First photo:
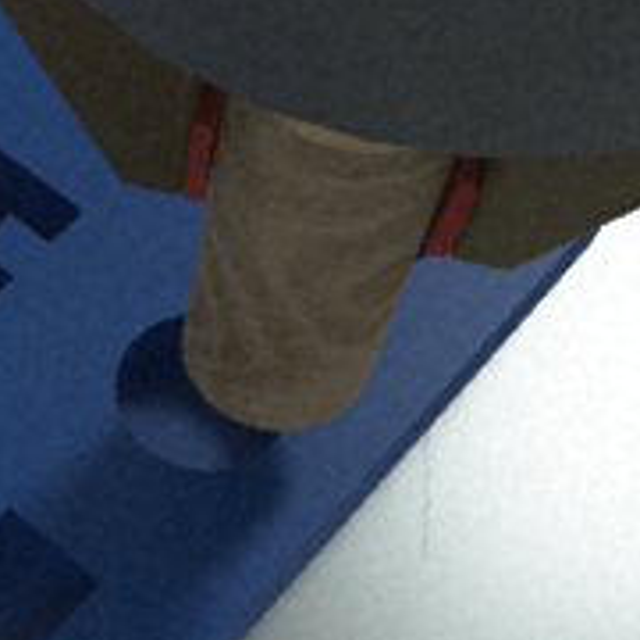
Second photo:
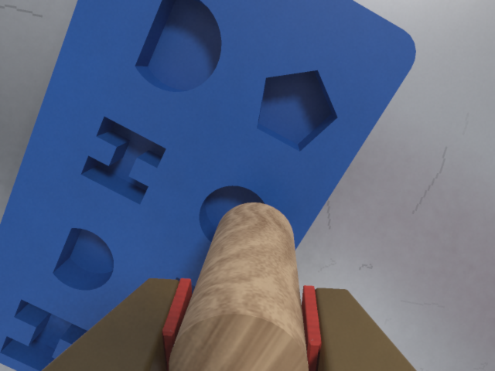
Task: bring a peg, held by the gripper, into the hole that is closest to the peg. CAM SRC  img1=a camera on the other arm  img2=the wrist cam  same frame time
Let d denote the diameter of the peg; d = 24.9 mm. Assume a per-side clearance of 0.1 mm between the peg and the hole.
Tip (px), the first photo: (276, 346)
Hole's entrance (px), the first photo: (203, 389)
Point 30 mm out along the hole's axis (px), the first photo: (230, 268)
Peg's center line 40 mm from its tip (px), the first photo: (331, 154)
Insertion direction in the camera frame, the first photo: [-0.02, 0.42, 0.91]
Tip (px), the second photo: (254, 239)
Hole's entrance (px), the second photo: (233, 219)
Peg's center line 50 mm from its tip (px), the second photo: (241, 349)
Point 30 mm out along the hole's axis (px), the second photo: (223, 258)
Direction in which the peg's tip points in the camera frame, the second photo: [0.07, -0.29, 0.95]
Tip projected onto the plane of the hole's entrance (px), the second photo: (256, 221)
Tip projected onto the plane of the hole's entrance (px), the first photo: (260, 404)

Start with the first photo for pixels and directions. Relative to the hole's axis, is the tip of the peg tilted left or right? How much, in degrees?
0°
